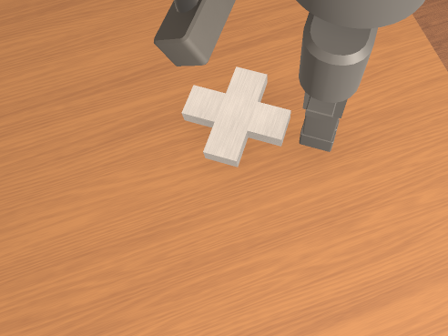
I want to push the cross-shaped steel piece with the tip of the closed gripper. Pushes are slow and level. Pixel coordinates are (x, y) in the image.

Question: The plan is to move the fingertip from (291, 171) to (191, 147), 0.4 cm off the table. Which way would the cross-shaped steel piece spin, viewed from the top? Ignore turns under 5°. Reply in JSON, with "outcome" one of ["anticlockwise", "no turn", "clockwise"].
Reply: {"outcome": "clockwise"}

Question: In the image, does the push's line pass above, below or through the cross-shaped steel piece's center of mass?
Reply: Below it

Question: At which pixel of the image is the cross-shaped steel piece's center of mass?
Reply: (236, 115)

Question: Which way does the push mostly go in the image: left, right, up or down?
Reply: left
